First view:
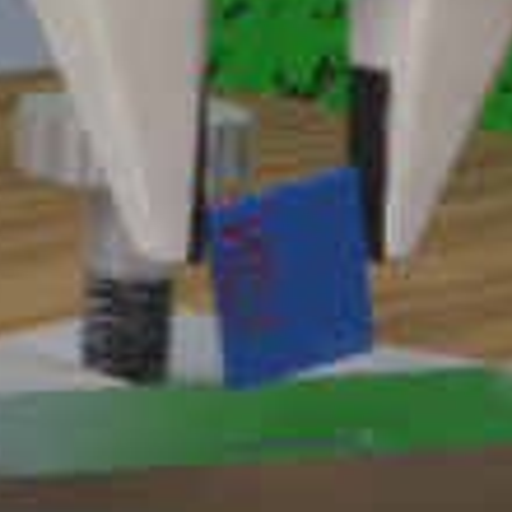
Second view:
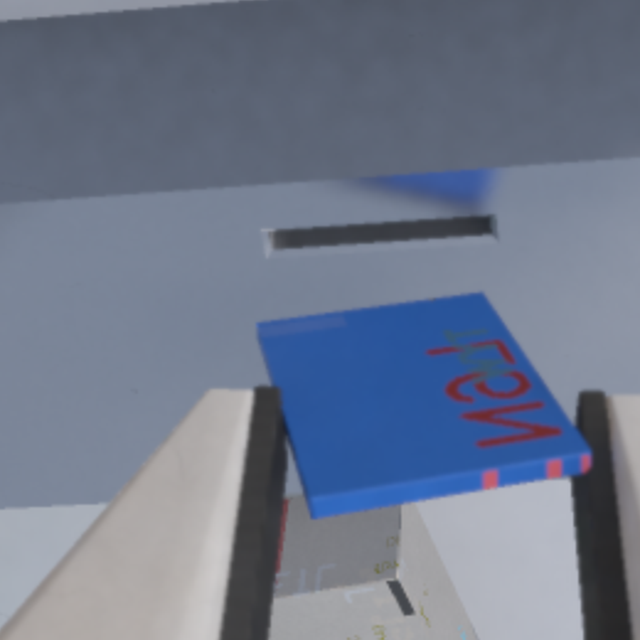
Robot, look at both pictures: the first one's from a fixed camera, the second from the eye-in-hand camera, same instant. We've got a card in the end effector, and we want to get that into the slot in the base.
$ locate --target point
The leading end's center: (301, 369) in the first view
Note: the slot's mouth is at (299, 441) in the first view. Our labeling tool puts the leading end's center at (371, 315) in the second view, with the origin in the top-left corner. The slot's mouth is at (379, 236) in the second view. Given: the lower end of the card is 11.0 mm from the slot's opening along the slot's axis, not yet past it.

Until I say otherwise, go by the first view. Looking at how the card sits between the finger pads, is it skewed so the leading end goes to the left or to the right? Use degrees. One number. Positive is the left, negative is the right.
-15.1
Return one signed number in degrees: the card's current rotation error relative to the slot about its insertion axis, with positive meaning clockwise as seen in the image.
6.4
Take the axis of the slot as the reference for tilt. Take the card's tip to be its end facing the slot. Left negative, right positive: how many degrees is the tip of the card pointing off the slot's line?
8.4°
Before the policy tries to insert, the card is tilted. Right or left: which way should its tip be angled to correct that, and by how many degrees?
Left, 8.4 degrees
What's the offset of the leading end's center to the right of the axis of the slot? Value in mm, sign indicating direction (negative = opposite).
0
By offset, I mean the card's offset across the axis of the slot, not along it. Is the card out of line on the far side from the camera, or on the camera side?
On the far side from the camera, 2 mm.
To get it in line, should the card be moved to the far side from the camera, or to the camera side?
To the camera side, 2 mm.
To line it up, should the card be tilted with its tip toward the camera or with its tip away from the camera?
Tilt it 20.1° with its tip toward the camera.
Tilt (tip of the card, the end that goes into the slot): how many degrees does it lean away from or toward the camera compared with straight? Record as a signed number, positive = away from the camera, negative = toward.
20.1°
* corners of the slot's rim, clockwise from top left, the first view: (222, 444), (365, 434), (373, 438), (231, 448)
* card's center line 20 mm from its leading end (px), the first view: (287, 256)
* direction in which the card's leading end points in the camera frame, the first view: [0.04, 0.83, 0.56]
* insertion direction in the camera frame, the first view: [-0.08, 0.97, 0.23]
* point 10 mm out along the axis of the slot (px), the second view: (374, 297)
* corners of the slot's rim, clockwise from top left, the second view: (266, 234), (490, 219), (492, 238), (271, 253)
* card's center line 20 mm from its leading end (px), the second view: (418, 412)
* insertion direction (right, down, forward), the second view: [0.02, -0.62, 0.79]
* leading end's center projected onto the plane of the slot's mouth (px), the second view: (376, 248)
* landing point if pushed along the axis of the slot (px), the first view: (297, 439)
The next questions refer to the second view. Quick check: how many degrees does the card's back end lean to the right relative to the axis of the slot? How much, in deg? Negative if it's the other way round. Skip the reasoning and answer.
14.3
